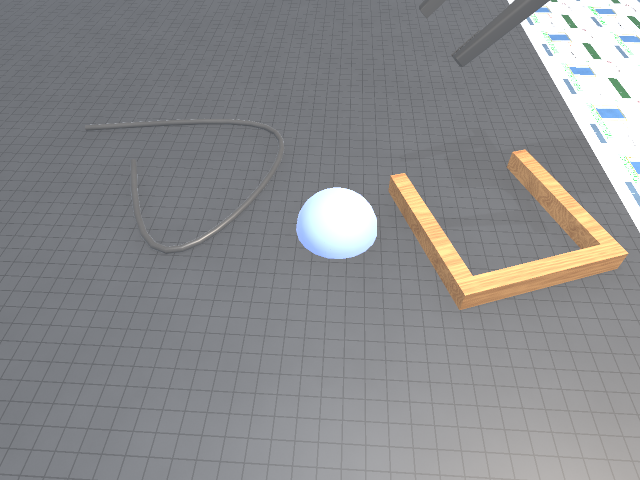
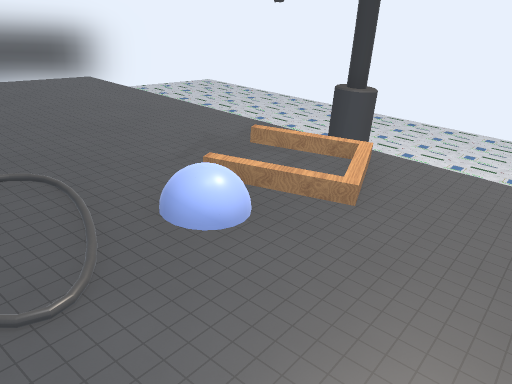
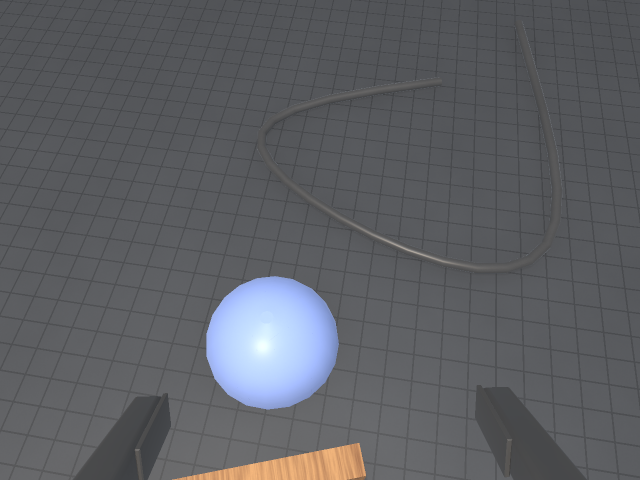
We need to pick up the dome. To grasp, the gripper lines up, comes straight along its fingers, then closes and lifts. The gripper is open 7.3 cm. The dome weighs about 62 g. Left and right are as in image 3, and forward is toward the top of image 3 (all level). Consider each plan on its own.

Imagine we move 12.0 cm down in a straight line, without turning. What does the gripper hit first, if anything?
Nothing

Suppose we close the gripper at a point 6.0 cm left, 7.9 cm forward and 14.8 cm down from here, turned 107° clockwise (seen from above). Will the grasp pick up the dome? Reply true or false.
false

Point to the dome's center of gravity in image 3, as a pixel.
[270, 333]

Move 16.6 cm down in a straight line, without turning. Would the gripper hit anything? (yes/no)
yes
